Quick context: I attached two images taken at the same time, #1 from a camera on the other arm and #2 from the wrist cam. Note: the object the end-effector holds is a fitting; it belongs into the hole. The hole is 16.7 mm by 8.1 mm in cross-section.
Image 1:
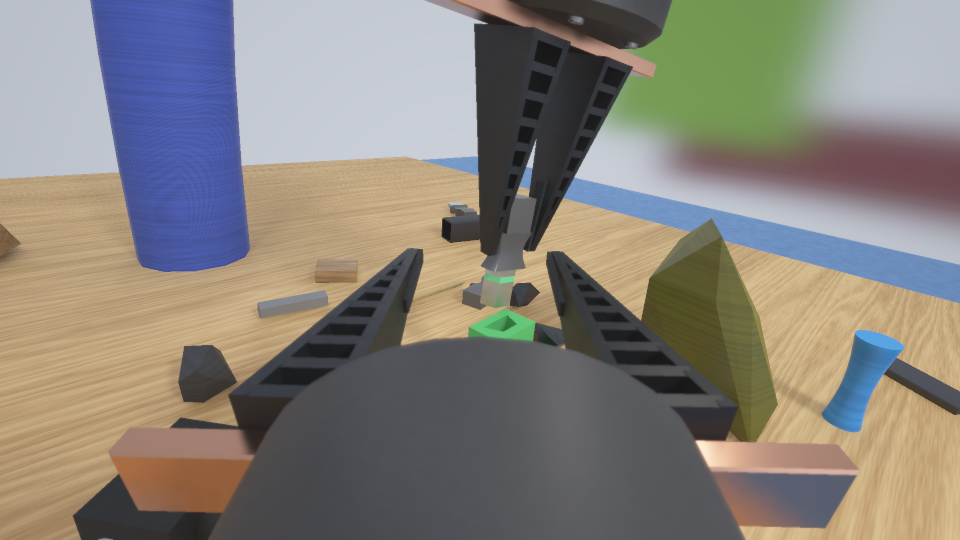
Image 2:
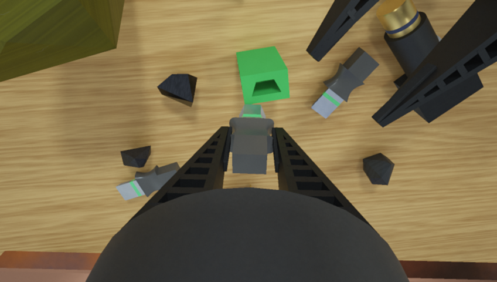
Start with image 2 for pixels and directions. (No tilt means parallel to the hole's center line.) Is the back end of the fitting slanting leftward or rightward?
It slants leftward.

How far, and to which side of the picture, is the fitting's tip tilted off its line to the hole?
7.1° to the right

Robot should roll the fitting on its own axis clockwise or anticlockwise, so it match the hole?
anticlockwise

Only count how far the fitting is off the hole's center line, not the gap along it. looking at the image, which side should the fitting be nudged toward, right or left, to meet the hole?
right

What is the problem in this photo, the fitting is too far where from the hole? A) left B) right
A

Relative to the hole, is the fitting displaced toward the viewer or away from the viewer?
Away from the viewer

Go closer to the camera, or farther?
Closer.

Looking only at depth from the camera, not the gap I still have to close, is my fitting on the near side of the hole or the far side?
It's on the far side.
